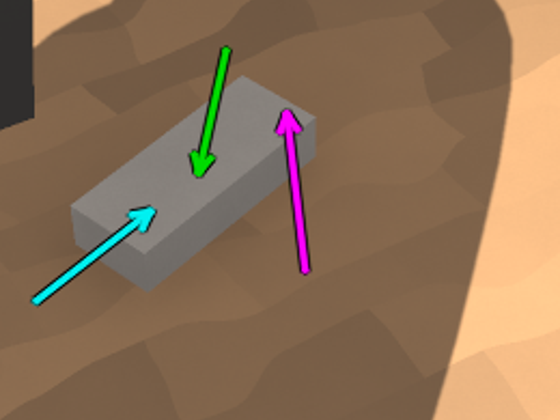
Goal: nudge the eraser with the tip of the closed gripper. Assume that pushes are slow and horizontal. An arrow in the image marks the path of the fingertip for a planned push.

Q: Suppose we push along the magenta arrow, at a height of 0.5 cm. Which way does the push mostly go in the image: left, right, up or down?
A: up

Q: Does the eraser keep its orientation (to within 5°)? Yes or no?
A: No
